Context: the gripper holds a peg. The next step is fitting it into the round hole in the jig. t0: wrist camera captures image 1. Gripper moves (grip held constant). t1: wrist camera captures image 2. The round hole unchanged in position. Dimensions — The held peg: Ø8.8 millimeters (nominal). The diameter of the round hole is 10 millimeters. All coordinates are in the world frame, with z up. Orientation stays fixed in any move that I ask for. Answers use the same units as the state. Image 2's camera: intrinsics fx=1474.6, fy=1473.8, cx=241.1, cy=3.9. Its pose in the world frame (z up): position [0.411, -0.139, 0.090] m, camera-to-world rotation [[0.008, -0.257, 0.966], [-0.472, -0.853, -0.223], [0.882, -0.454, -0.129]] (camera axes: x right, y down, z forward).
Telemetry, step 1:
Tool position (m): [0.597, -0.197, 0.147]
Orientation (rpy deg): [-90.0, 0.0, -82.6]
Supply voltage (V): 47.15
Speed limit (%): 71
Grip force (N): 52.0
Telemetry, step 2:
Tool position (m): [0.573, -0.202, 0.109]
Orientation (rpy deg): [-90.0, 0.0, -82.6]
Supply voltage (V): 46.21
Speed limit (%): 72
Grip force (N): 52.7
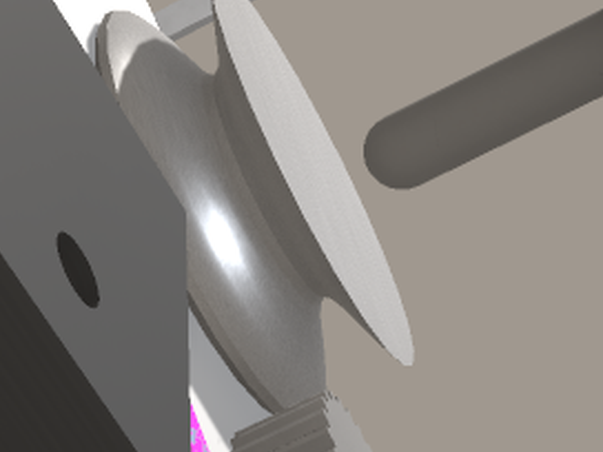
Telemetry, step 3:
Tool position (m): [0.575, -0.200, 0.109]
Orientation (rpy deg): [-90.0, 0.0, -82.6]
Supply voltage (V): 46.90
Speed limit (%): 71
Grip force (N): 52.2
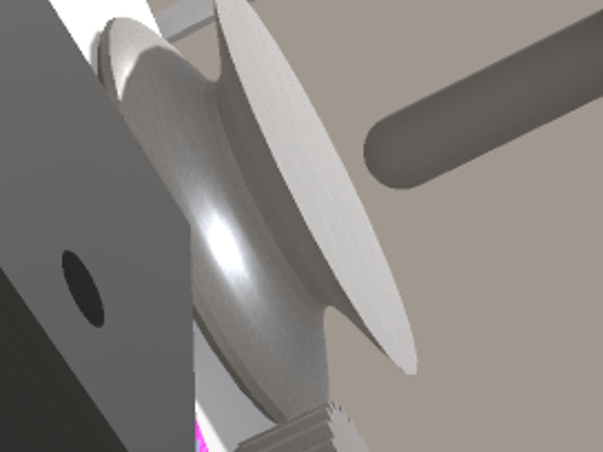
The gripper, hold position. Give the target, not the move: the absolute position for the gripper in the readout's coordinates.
[0.575, -0.200, 0.109]
